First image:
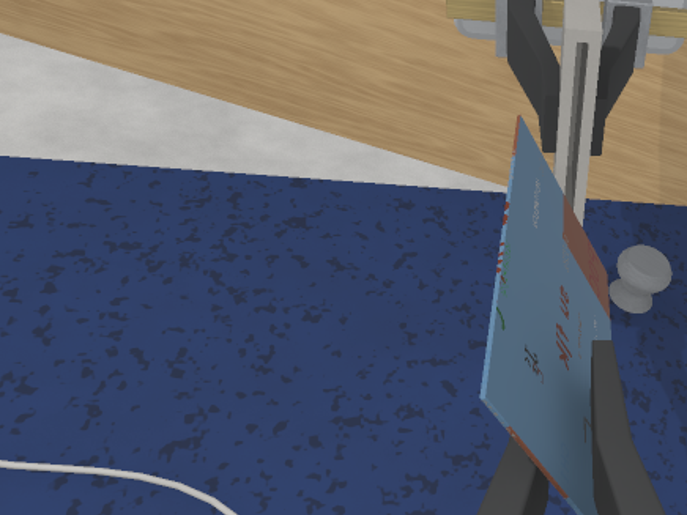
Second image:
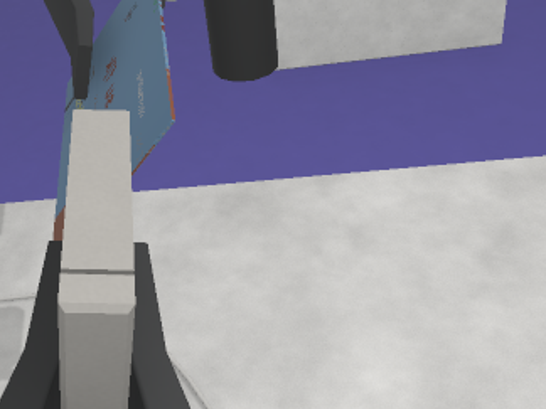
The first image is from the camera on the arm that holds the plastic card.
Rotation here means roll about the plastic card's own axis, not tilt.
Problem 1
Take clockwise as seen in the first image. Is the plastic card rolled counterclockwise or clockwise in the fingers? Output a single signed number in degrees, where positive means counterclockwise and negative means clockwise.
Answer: 24
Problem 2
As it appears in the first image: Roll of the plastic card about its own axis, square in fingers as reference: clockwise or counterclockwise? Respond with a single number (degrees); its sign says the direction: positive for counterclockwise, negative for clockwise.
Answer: 24
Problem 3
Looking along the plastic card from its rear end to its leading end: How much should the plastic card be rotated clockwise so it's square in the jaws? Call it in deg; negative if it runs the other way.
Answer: 24
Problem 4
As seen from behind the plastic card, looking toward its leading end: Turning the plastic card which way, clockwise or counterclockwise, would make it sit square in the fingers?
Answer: Clockwise
